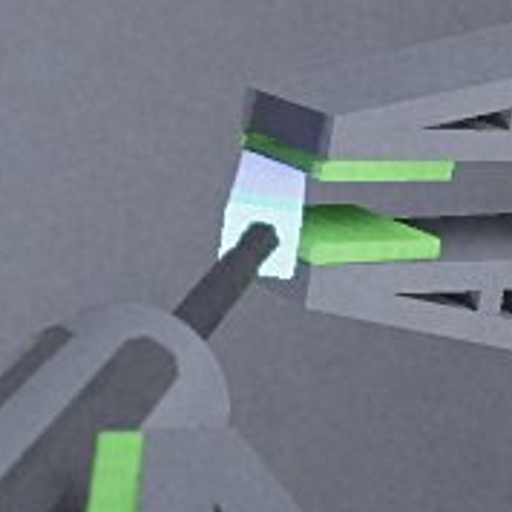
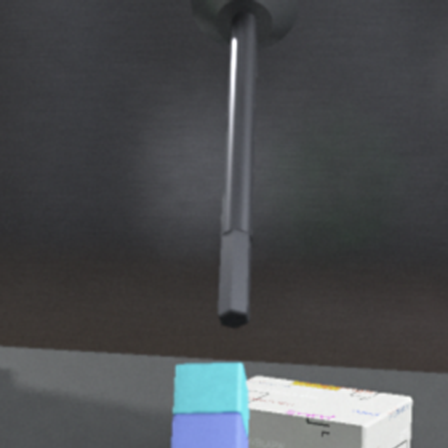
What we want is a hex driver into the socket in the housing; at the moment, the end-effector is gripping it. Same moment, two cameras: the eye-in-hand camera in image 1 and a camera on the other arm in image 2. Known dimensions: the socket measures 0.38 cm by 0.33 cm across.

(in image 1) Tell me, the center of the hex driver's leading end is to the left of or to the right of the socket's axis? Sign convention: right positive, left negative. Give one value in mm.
+0.5
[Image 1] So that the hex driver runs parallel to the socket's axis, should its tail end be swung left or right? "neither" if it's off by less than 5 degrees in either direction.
right
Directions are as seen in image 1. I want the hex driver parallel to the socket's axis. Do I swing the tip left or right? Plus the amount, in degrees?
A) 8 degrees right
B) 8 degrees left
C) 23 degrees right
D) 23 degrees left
B
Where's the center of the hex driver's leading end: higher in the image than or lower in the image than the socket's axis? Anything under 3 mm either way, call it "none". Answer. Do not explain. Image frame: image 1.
none
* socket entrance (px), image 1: (259, 240)
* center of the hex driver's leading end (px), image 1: (262, 237)
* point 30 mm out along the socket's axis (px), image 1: (241, 336)
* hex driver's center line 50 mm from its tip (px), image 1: (111, 421)
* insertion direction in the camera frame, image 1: [0.10, -0.22, 0.97]
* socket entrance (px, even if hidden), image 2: (213, 379)
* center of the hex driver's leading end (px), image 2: (233, 320)
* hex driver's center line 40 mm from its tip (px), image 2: (243, 42)
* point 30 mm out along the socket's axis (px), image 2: (222, 120)
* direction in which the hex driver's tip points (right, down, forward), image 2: [0.00, 0.83, -0.56]
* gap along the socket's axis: 6.0 mm
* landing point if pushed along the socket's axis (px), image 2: (232, 378)
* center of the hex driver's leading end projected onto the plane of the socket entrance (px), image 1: (265, 221)
